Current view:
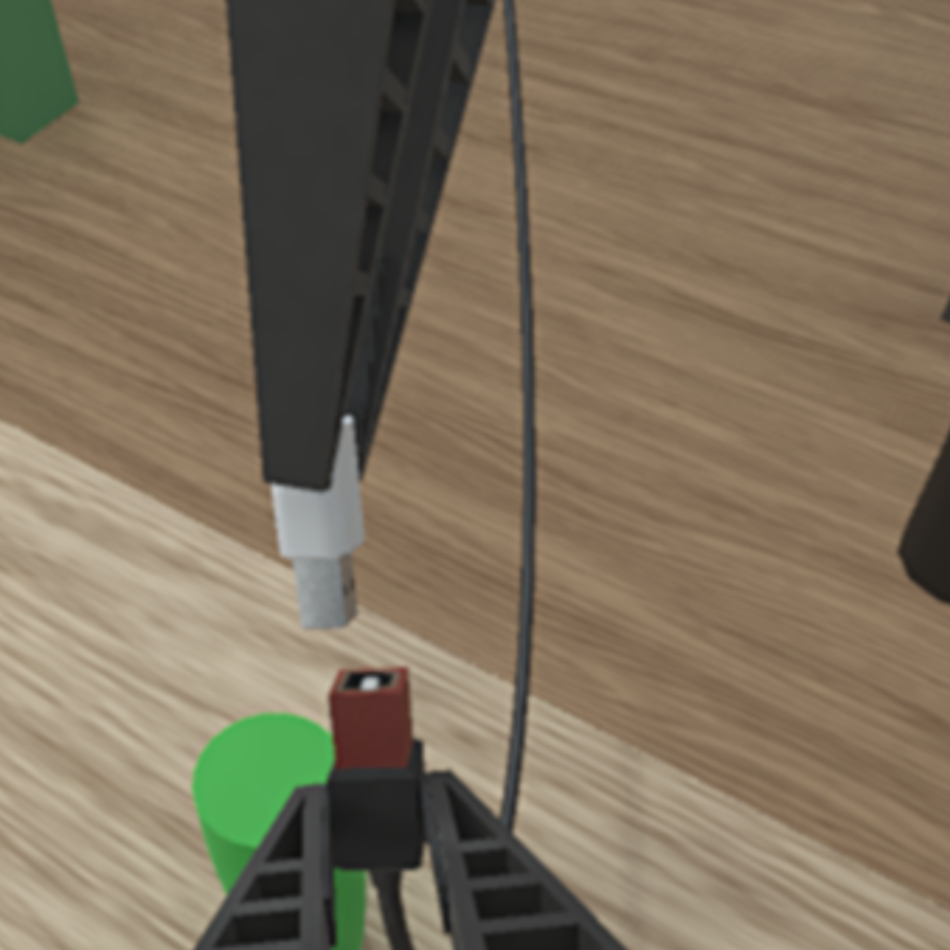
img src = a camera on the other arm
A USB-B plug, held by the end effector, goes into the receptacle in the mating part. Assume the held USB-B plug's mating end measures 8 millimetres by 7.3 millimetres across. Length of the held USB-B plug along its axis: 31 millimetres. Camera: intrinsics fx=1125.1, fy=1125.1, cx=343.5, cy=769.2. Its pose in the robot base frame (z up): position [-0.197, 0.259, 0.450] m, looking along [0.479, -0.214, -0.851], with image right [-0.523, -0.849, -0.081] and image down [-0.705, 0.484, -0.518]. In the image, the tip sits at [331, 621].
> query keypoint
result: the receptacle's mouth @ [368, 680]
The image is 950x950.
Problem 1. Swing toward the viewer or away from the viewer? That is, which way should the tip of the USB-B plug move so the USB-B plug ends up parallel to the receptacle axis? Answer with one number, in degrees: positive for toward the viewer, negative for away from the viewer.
1
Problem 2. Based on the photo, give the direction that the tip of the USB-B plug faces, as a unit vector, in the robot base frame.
[-0.49, 0.25, -0.84]
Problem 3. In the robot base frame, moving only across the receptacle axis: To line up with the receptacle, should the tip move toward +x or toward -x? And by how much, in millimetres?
3.0 mm -x
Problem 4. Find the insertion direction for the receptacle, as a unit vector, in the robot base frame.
[-0.50, 0.28, -0.82]
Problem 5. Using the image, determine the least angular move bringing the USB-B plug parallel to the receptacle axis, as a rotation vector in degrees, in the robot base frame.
[1, 1, 0]
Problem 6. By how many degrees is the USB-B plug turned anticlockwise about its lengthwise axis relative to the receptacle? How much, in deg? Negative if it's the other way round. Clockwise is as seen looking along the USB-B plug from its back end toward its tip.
-12
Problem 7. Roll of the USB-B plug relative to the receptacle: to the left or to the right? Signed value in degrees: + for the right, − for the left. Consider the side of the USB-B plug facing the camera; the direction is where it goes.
-12
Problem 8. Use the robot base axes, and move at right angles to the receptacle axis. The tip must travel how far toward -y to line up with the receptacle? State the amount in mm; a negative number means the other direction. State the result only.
4.3
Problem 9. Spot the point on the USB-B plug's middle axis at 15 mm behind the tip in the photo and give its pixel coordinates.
[321, 530]
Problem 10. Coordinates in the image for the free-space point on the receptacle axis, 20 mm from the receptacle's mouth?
[358, 561]
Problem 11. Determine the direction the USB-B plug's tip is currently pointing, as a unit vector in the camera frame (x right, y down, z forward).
[0.11, 0.90, 0.42]
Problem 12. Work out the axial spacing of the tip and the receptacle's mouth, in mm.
10.4
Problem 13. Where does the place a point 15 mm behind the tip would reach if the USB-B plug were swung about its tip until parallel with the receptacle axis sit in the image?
[322, 530]
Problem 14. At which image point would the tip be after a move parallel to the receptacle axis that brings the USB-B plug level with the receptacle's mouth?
[337, 681]
